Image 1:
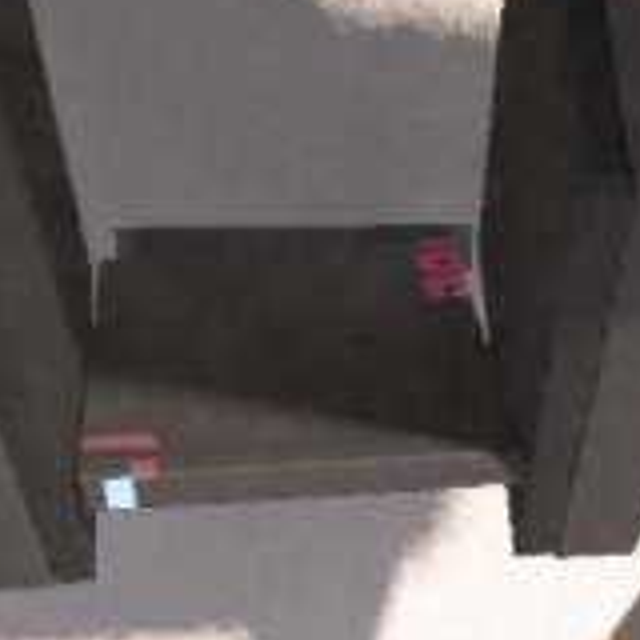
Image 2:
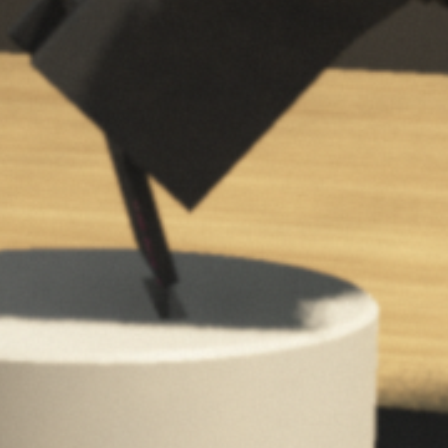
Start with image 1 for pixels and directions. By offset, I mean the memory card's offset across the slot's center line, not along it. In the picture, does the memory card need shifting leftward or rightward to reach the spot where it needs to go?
It needs shifting rightward.
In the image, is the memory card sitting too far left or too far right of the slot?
Left
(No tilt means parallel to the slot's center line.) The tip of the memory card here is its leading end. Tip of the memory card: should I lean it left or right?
Right.
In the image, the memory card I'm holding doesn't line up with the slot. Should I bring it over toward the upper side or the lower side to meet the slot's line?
upper
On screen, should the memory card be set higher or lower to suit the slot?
higher
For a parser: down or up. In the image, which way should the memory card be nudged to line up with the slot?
up
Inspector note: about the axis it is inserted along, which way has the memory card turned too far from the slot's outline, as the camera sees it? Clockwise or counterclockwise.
counterclockwise
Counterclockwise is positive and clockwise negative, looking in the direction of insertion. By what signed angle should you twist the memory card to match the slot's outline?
-2°
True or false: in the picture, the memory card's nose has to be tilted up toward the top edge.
False
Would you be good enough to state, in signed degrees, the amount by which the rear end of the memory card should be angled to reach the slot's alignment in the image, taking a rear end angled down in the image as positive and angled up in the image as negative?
-17°
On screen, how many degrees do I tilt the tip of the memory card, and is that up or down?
17°, down
